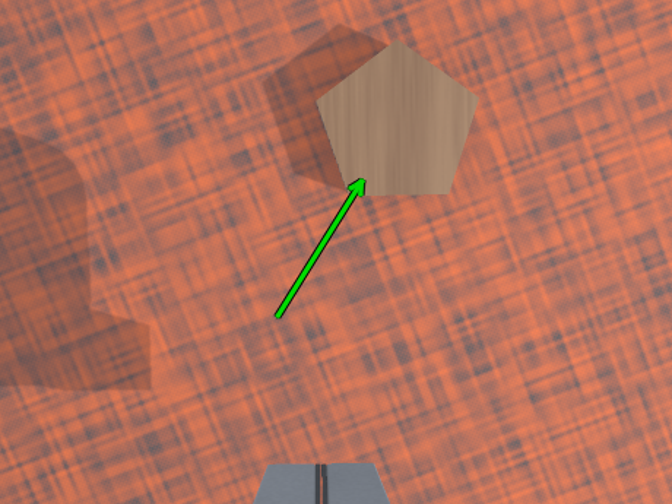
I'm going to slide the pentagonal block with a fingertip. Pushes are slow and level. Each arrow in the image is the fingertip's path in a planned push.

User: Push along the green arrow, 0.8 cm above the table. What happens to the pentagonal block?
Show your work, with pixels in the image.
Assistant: The push goes from [277, 315] to [361, 181].
In the image, it goes mostly up.
The center of mass is at [395, 126].
The push's line passes through the center of mass.
Pushing up, through the center of mass, slides it with almost no turn.
Answer: It slides along with almost no turn.
